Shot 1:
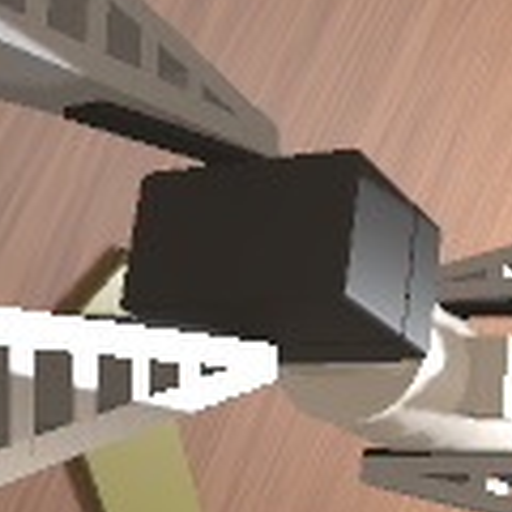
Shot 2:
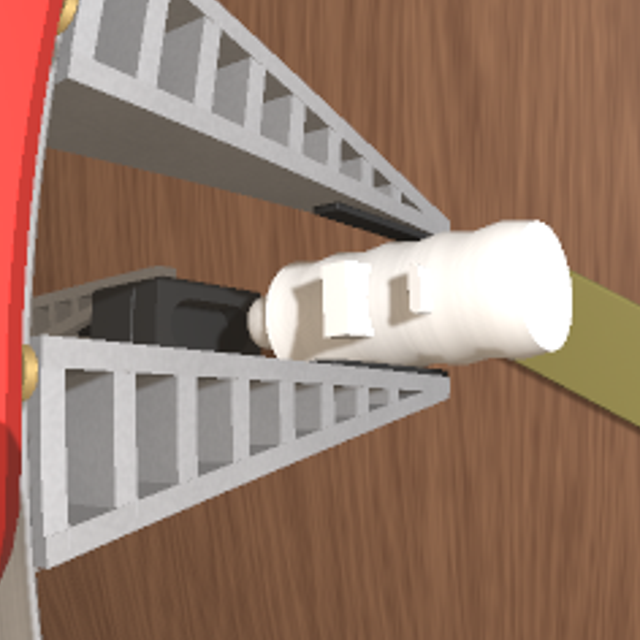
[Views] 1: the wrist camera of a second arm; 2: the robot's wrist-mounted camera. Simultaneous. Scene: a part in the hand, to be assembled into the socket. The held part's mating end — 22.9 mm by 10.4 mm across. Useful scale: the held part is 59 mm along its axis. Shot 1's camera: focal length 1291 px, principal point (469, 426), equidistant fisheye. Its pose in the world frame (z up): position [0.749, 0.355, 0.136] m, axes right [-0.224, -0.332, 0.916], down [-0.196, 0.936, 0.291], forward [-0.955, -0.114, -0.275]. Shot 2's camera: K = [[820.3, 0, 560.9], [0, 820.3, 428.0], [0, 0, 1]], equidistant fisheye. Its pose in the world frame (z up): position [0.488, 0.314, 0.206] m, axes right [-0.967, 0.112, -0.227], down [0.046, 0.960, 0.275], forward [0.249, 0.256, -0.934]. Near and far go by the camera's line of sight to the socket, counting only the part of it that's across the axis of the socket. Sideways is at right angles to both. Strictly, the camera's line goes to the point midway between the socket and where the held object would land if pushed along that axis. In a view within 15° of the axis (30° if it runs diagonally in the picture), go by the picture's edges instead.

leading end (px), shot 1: (327, 331)
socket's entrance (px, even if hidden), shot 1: (328, 296)
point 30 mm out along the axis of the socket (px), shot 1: (419, 361)
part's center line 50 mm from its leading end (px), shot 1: (457, 403)
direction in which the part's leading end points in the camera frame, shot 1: [-0.36, -0.19, -0.91]
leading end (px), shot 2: (284, 325)
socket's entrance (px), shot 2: (211, 327)
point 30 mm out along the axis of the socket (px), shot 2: (319, 315)
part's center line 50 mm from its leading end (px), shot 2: (500, 292)
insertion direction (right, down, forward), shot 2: [-0.92, 0.00, 0.39]
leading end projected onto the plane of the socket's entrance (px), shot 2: (236, 330)
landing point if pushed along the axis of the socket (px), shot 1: (278, 299)

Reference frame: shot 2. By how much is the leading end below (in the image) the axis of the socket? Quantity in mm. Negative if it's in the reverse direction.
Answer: 1.2

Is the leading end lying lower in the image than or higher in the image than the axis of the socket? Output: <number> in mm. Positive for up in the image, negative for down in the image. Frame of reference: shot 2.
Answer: -1.2

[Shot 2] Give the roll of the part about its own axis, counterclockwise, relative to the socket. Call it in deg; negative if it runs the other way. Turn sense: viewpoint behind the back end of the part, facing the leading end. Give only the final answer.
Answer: 2

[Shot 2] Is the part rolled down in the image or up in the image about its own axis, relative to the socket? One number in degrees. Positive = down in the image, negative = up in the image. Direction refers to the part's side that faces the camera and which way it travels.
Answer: 2

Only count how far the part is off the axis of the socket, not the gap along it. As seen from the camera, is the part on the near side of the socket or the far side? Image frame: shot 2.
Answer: far

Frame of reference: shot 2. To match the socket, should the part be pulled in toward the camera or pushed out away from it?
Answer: Pulled in

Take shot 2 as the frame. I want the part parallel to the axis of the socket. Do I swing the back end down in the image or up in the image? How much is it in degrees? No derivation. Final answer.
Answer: down, 3°

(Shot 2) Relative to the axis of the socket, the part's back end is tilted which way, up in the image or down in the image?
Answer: up

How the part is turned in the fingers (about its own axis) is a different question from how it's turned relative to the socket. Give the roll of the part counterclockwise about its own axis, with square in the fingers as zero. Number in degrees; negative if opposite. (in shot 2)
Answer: 2
